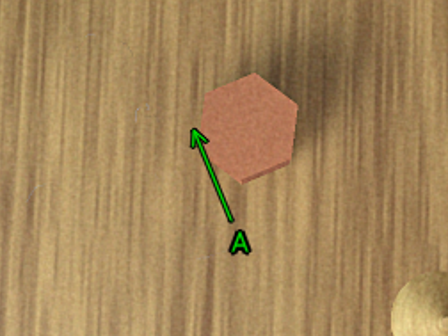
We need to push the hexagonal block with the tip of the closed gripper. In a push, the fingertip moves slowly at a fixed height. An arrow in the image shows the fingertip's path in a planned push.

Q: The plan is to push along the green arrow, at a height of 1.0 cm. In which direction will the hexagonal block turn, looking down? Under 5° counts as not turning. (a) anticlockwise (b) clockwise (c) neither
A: b
